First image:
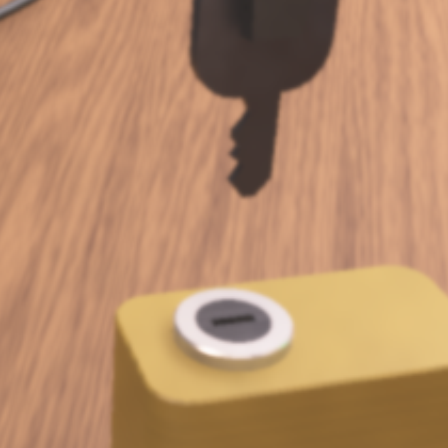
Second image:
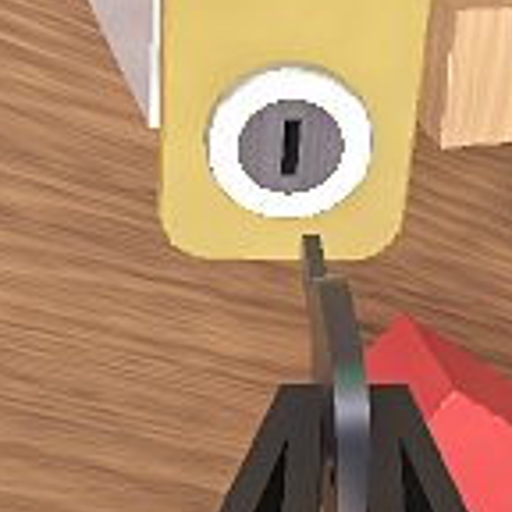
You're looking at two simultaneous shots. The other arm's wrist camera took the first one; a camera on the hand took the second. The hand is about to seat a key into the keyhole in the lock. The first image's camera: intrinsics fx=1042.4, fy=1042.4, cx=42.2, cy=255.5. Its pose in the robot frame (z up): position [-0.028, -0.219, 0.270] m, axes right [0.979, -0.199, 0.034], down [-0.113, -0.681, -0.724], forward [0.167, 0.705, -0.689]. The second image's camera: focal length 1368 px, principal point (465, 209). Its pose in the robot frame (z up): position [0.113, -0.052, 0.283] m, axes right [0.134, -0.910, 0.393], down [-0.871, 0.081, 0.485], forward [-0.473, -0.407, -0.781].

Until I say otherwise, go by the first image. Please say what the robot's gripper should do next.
Turn the key 5° clockwise, as seen from its back end. Then slide it straight in.
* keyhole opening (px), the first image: (233, 320)
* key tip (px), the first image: (246, 194)
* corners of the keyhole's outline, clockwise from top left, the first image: (210, 319), (252, 314), (256, 321), (214, 326)
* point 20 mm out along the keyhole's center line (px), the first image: (243, 222)
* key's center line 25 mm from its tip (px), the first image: (261, 50)
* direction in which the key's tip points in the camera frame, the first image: [0.01, 0.85, 0.52]
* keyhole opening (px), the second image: (290, 147)
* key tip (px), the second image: (308, 250)
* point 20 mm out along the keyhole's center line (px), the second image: (305, 226)
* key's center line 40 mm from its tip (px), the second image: (352, 490)
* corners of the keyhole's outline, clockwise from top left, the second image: (284, 118), (301, 119), (296, 175), (280, 174)
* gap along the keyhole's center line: 25 mm
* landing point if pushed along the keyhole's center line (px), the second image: (290, 147)
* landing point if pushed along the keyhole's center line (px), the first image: (233, 320)
